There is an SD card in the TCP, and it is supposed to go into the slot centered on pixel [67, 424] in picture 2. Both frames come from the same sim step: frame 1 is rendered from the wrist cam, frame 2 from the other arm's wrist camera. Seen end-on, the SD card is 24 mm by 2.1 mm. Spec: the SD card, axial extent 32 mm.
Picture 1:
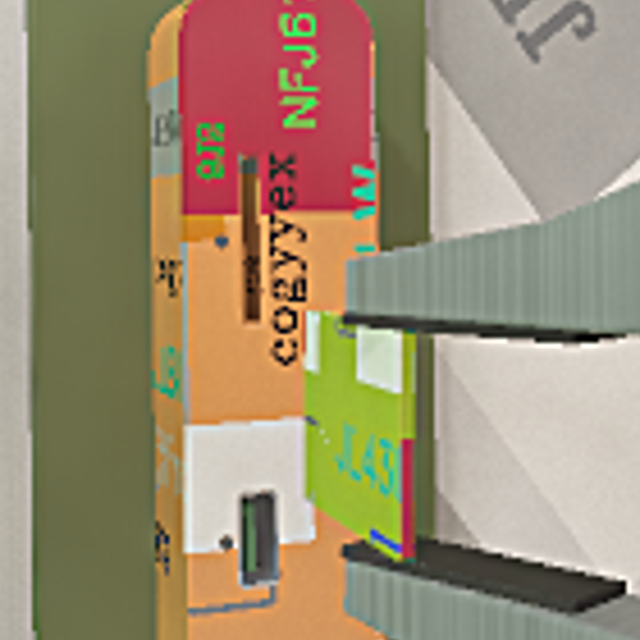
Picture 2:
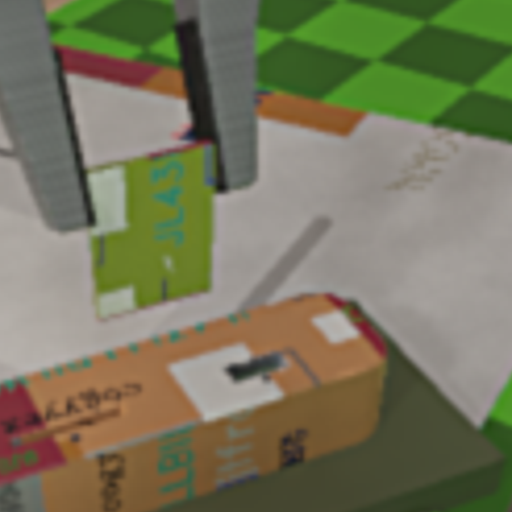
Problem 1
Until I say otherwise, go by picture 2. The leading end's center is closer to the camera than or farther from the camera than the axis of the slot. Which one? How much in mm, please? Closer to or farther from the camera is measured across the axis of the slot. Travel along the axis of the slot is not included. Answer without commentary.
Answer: farther, 7.5 mm
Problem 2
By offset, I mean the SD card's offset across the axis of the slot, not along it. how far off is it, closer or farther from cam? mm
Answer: farther, 7.5 mm
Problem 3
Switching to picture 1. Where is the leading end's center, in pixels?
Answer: (311, 403)
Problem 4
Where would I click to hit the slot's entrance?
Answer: (252, 240)
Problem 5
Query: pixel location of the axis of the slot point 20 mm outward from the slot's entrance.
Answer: (294, 243)
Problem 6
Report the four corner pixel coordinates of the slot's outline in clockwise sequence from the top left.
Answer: (243, 157), (259, 157), (262, 323), (246, 324)
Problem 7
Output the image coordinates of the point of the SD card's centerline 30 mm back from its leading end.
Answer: (399, 442)
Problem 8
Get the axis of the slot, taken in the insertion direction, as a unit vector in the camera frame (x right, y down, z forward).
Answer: [-0.33, 0.04, 0.94]
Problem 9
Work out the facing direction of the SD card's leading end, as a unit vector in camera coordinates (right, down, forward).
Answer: [-0.33, 0.04, 0.94]
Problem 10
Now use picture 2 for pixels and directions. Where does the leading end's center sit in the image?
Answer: (154, 303)
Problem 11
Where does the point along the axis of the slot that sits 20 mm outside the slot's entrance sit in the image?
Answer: (59, 348)
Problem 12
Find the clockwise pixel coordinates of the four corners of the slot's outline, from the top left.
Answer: (9, 438), (119, 404), (124, 411), (13, 445)
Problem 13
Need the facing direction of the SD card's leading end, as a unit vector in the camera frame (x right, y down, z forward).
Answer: [0.05, 0.69, 0.72]
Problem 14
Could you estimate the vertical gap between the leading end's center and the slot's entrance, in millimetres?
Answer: 23.7 mm
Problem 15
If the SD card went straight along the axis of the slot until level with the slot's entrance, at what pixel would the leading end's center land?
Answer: (157, 394)
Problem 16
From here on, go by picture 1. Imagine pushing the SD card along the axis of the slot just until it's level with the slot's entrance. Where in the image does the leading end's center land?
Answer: (259, 381)
